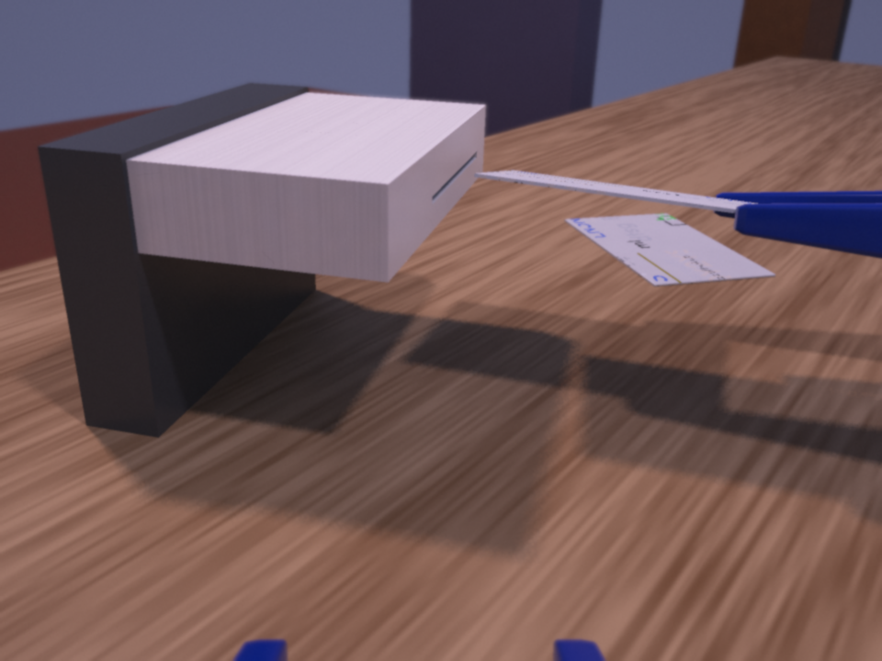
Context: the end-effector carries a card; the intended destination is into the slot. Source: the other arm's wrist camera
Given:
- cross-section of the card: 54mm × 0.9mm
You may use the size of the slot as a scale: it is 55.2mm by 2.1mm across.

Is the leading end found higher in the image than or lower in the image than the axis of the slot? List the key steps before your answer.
Leading end at (495, 173), slot at (456, 175)
Gap along the axis ≈ 11.0 mm
Pushed straight in, it lands at (456, 169)
Its miss has a component of 5.1 px toward the top of the picture
Scale that way ≈ 3.63 px/mm
Offset = 5.1 / 3.63 = 1.4 mm
So: Higher

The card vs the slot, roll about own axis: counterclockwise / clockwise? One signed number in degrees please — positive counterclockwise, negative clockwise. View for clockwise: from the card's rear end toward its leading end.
-12

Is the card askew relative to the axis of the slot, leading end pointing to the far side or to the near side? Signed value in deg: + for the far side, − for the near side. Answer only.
1

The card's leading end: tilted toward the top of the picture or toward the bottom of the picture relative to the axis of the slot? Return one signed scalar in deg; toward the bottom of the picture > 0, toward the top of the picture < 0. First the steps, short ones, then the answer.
Leading end at (495, 173)
50 mm back along its center line: (679, 198)
If it were straight, that would be at (681, 189)
The difference has a component of 9.3 px toward the bottom of the picture
At about 3.86 px/mm, that's 9.3 / 3.86 = 2.4 mm
Its rear end leans asin(2.4 / 50) = 3° that way, so its leading end points toward the top of the picture
So: -3
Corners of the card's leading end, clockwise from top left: (475, 173), (511, 170), (511, 173), (474, 176)
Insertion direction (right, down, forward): [-0.97, -0.13, 0.21]
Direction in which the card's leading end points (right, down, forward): [-0.96, -0.18, 0.22]
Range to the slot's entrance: 23.8 cm
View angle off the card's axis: 79°
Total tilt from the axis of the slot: 3°
